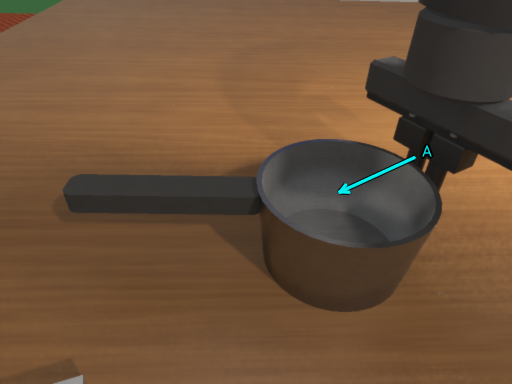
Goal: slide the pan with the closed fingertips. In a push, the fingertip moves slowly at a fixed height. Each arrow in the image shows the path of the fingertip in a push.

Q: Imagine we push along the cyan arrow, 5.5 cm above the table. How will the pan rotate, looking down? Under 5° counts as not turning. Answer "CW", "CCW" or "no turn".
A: no turn
